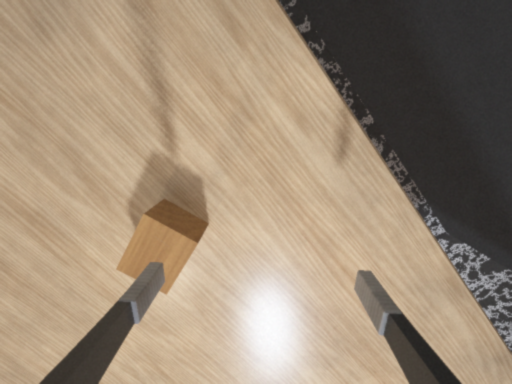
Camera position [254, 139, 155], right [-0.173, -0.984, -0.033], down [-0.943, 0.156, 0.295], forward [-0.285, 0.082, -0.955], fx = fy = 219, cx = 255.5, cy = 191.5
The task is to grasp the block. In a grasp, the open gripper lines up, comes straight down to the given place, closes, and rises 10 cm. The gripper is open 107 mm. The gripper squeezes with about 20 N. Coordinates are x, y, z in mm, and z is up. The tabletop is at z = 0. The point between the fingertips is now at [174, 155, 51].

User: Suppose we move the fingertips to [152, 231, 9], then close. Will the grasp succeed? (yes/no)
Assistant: no

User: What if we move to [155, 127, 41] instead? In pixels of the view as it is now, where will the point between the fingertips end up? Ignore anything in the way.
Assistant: [307, 285]

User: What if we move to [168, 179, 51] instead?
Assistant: [218, 289]

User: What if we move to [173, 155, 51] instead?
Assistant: [259, 277]
